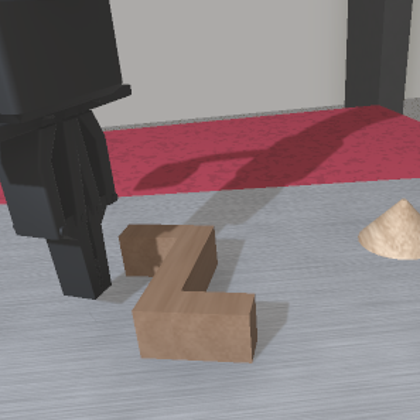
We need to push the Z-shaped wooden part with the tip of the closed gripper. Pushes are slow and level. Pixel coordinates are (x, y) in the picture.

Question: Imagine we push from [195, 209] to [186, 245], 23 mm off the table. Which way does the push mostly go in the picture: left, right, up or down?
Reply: down

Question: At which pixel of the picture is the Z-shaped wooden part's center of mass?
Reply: [182, 283]

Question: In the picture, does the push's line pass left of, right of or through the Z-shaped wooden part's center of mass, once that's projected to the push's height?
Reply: Through it

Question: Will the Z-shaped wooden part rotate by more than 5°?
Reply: No.
